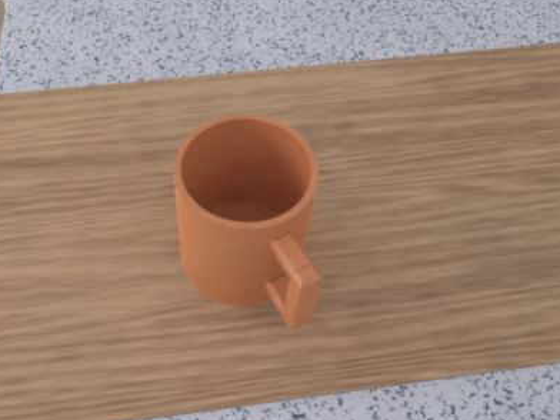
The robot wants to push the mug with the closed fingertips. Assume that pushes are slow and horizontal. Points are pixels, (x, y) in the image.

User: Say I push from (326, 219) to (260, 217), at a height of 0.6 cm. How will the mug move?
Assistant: It slides, and turns counterclockwise by about 35° (seen from above).
